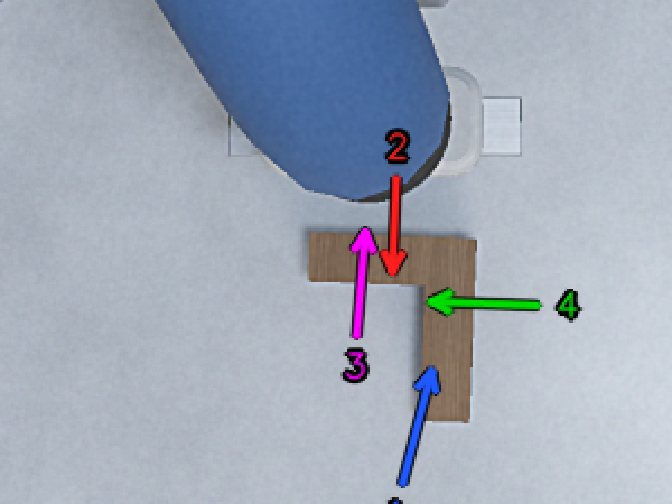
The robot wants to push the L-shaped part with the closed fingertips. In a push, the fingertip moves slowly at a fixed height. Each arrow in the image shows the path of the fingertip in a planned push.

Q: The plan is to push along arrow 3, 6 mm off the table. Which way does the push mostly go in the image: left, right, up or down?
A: up

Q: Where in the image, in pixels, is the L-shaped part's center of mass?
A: (418, 301)

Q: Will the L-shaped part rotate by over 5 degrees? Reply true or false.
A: true
